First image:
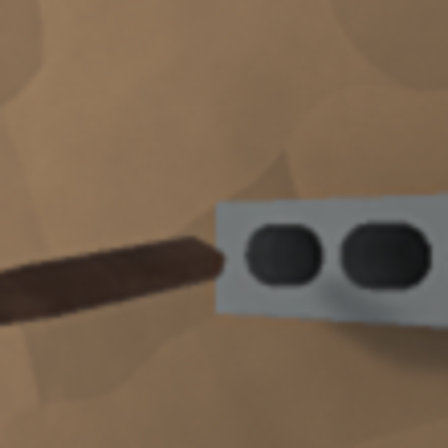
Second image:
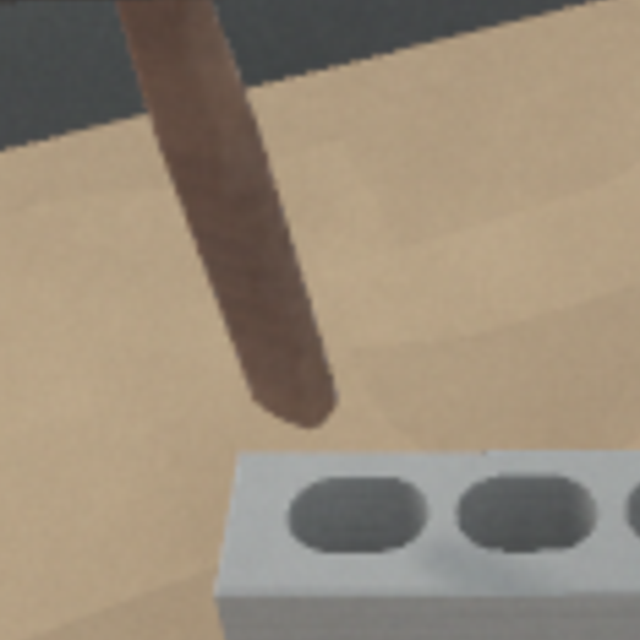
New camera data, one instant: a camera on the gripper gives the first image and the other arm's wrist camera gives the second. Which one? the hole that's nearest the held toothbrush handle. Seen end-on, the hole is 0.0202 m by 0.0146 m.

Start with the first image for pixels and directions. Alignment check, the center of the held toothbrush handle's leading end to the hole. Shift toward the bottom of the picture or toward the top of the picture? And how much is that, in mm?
0.2 mm down
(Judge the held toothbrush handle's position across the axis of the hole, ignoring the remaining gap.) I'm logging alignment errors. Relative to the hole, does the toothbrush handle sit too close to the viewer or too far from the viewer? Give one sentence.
It sits too far from the viewer.
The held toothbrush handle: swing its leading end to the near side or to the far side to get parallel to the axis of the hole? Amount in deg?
5 deg to the far side
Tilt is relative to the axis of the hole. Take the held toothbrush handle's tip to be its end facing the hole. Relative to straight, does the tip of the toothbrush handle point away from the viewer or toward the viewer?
toward
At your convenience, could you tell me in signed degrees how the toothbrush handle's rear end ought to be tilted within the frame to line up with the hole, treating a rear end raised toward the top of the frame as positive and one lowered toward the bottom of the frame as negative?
+7°
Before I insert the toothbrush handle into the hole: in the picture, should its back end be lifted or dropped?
Lifted
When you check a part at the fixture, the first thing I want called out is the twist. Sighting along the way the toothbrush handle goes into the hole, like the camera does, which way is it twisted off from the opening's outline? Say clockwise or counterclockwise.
clockwise
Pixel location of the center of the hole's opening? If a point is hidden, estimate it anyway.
[283, 255]
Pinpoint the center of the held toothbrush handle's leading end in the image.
[211, 255]
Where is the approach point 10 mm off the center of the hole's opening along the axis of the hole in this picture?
[260, 255]
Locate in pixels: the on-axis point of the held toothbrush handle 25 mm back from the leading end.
[133, 271]
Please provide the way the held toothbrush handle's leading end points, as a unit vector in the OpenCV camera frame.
[0.72, -0.12, 0.68]
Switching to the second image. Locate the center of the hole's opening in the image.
[358, 513]
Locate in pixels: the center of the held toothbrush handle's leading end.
[300, 413]
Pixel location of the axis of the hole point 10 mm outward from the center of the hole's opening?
[351, 466]
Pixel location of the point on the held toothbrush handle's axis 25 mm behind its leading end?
[258, 285]
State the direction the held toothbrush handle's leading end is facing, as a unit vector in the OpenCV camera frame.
[0.12, 0.60, 0.79]
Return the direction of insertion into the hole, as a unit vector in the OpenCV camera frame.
[0.04, 0.69, 0.72]
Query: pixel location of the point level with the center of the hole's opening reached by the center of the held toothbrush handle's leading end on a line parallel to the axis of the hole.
[316, 513]
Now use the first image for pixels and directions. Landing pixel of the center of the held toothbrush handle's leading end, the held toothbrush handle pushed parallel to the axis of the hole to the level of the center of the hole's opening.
[260, 254]
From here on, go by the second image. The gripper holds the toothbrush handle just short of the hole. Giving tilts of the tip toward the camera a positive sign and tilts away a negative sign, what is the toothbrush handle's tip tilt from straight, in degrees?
-6°
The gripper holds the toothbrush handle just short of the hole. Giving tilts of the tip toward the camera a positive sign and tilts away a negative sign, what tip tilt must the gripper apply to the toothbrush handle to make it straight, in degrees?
+6°
